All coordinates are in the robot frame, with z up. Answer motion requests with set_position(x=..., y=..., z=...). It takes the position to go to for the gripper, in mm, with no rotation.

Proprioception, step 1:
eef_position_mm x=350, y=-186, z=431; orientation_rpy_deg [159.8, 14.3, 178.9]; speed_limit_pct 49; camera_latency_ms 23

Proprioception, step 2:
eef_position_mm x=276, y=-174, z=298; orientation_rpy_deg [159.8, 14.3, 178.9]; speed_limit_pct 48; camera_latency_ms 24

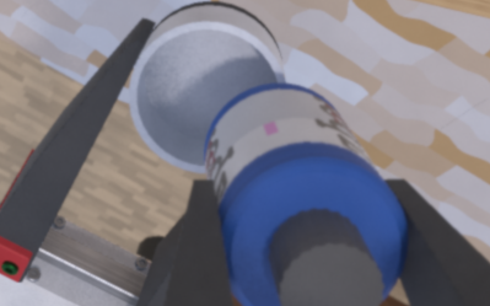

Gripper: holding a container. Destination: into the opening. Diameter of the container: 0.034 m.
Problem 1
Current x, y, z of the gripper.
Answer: x=276, y=-174, z=298
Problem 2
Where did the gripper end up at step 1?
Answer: x=350, y=-186, z=431
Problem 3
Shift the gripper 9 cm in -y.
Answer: set_position(x=276, y=-264, z=298)
